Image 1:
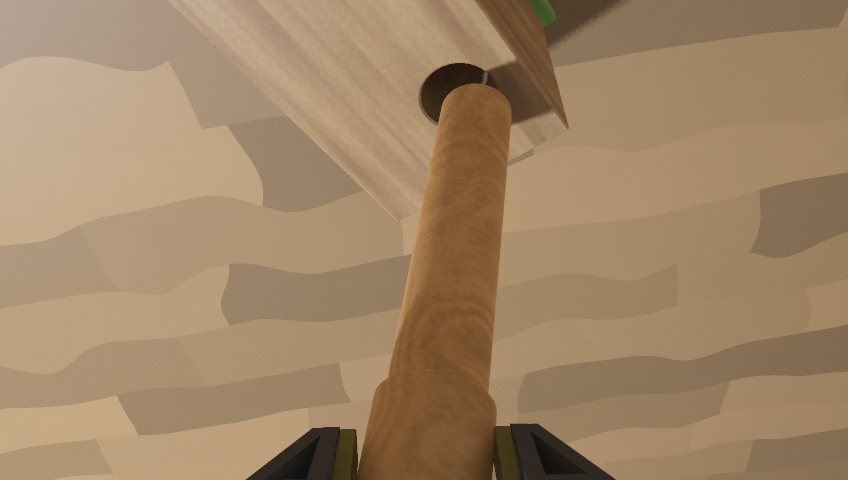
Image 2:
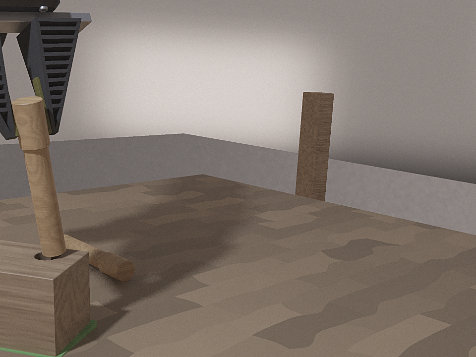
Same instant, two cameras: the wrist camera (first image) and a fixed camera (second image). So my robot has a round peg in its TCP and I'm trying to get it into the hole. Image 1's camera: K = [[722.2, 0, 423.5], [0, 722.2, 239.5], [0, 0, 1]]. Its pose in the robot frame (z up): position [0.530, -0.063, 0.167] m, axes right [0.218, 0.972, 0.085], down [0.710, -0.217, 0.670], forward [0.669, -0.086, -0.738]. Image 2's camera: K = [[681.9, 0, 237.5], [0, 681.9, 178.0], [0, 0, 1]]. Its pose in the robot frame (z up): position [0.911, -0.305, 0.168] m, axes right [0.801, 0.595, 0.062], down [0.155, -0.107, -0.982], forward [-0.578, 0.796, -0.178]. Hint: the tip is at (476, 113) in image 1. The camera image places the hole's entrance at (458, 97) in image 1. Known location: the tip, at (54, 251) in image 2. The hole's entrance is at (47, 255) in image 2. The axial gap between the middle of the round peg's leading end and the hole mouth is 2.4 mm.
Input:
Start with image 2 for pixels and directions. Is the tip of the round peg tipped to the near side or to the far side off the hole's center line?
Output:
far side

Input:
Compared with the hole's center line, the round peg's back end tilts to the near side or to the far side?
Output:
near side

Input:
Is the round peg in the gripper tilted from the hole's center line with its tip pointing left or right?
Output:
right

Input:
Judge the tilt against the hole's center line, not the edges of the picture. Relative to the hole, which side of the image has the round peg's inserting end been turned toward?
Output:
Right
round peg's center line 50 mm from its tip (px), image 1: (447, 320)
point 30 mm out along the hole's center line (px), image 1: (467, 203)
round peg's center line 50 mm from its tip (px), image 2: (39, 169)
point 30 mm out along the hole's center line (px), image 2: (45, 205)
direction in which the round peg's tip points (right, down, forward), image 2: [0.06, 0.93, 0.36]
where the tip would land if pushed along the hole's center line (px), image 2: (54, 255)
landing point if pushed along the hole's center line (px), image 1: (475, 106)

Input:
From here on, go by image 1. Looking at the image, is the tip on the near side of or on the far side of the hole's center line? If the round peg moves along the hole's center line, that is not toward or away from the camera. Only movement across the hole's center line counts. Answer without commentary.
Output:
far side

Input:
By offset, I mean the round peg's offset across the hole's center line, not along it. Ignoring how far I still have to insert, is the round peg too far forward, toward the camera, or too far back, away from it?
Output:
It's too far back.
